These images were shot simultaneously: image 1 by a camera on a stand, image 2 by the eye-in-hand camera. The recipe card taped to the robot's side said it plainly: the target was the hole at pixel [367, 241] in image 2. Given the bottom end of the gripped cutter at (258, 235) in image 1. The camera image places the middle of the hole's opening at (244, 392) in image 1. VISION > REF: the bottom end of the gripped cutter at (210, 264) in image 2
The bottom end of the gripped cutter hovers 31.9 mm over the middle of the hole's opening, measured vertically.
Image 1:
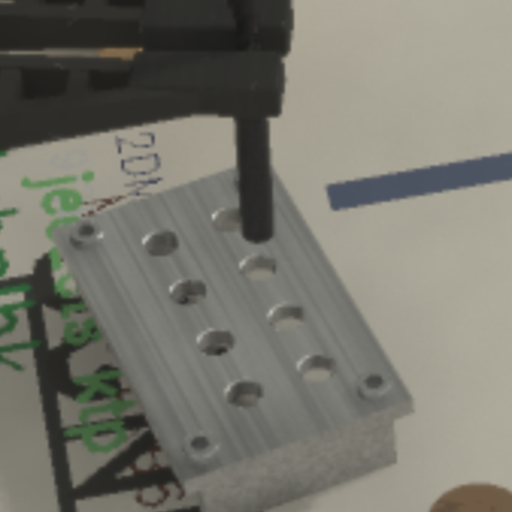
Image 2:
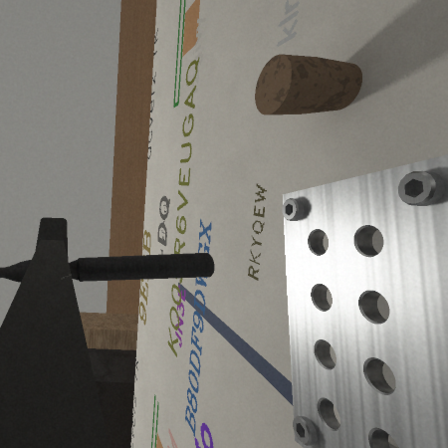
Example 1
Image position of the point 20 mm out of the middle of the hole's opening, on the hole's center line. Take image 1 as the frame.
(234, 320)

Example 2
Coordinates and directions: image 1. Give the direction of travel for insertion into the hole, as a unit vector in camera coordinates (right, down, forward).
[0.08, 0.63, 0.77]

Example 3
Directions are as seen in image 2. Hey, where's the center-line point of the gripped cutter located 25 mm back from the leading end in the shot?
(110, 268)

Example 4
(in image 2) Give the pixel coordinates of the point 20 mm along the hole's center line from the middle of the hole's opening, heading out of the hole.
(279, 238)

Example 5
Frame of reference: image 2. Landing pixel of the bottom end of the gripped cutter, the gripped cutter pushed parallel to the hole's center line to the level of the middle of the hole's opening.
(338, 269)

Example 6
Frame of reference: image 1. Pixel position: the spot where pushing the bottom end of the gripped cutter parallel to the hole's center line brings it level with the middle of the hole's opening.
(272, 354)

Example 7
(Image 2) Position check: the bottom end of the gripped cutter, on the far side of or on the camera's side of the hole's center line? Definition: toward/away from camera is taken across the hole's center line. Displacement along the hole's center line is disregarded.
Far side

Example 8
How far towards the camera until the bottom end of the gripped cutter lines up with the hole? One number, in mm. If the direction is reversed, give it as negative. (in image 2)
8

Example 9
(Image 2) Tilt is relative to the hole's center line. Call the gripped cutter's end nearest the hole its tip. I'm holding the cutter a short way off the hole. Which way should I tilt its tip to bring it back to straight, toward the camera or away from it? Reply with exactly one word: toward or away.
away

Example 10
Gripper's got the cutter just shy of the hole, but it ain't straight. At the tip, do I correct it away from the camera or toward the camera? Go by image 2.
Away

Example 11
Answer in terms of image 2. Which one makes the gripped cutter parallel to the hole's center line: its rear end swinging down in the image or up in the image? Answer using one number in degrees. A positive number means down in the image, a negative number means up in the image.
-4

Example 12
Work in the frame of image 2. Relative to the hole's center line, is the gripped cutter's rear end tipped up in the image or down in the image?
Down

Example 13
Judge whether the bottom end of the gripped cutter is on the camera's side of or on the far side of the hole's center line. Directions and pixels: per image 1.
Far side
